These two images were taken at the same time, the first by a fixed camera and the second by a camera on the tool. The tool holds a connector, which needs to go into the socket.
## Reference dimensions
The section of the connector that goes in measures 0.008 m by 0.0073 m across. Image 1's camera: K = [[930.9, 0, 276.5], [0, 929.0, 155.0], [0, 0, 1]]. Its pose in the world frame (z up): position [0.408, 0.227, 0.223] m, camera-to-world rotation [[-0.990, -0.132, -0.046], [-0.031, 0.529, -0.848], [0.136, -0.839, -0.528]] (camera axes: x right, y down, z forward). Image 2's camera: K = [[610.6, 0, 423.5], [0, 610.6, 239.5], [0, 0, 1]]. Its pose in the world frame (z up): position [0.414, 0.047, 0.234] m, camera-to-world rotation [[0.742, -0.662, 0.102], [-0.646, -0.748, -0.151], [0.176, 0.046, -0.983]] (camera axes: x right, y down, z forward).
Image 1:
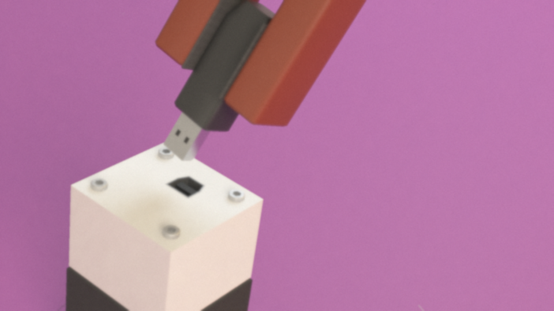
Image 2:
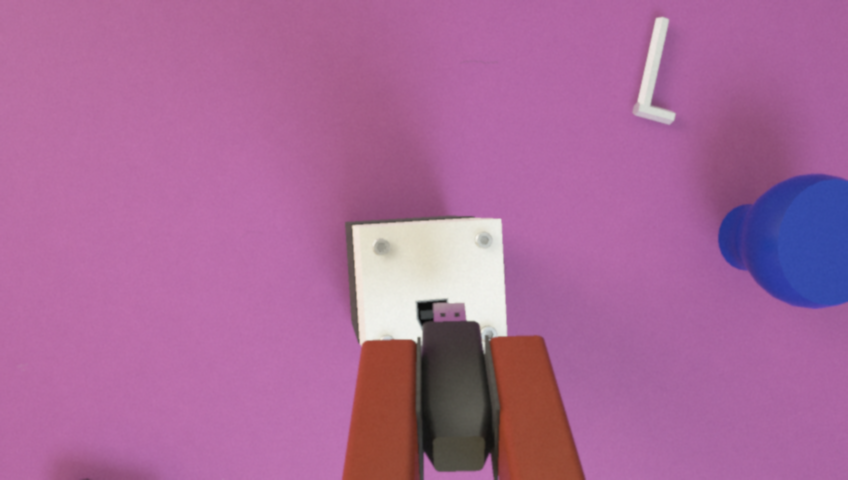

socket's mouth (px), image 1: (186, 185)
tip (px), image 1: (179, 153)
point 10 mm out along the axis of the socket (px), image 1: (189, 156)
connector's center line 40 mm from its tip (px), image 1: (251, 33)
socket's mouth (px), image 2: (432, 314)
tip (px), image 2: (449, 314)
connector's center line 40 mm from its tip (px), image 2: (456, 426)
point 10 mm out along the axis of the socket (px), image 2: (440, 321)
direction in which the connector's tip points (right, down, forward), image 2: [0.00, -0.45, 0.89]
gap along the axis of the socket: 10.7 mm
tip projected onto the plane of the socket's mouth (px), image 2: (440, 307)
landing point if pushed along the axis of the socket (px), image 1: (176, 184)

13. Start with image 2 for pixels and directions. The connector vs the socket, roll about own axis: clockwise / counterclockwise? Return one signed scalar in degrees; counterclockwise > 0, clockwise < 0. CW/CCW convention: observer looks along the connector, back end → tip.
1

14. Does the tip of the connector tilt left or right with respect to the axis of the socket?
right

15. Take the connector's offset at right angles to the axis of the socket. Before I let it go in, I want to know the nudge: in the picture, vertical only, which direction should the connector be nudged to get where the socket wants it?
Down

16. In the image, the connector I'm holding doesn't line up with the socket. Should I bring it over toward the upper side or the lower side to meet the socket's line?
lower

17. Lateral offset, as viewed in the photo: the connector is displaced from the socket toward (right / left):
Right

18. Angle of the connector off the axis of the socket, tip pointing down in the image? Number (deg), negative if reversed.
-24

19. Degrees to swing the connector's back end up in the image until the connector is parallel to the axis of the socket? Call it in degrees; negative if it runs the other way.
24

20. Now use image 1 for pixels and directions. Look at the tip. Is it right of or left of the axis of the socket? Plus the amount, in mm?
left, 2.9 mm
